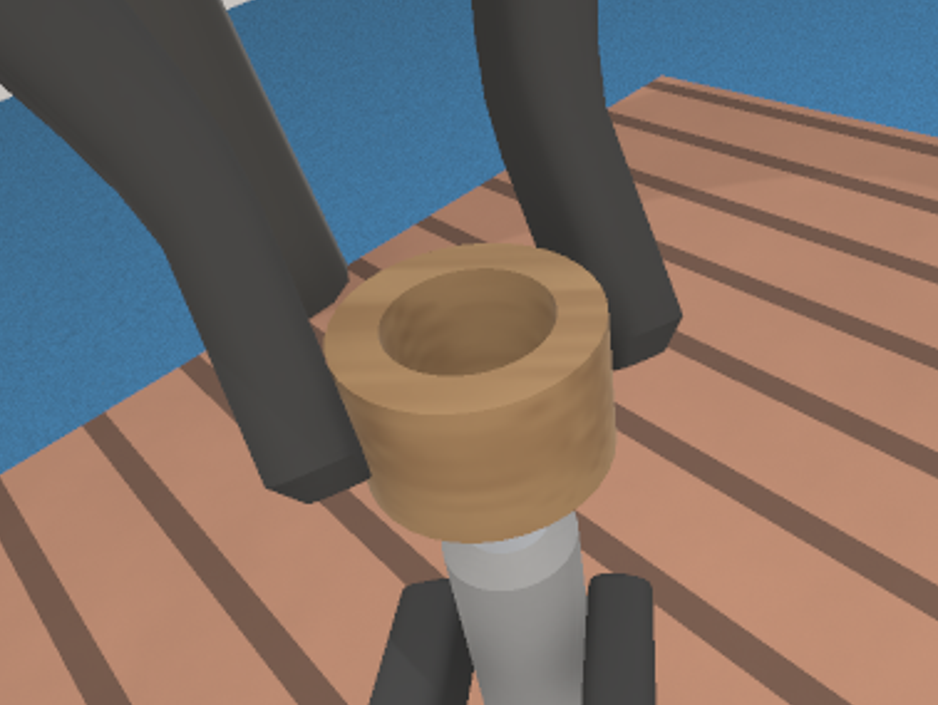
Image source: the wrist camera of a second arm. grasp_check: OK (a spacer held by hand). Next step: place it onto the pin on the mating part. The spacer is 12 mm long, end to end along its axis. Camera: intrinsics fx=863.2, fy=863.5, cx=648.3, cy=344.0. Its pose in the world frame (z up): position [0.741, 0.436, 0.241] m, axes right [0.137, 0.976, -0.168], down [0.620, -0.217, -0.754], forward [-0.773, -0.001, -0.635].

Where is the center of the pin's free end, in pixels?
(507, 517)
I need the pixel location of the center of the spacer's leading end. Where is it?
(493, 446)
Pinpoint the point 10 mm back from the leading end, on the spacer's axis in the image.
(473, 341)
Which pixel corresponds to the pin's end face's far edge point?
(501, 485)
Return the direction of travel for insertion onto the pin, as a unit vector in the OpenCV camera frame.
[0.02, 0.78, 0.63]
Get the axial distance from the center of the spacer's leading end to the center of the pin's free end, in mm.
8.1 mm
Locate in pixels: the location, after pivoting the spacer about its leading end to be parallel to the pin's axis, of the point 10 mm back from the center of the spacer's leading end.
(473, 341)
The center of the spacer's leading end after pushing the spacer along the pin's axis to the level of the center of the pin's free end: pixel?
(507, 517)
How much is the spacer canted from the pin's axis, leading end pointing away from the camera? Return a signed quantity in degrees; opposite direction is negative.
0
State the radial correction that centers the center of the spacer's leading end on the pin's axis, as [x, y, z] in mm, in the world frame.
[0.0, 0.0, 0.0]
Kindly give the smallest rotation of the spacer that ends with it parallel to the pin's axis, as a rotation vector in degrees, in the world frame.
[0, 0, 0]
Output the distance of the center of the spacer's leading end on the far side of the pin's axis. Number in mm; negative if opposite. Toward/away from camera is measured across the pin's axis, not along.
0.0
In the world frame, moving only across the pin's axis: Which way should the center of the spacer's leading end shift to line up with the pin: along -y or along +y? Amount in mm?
0.0 mm
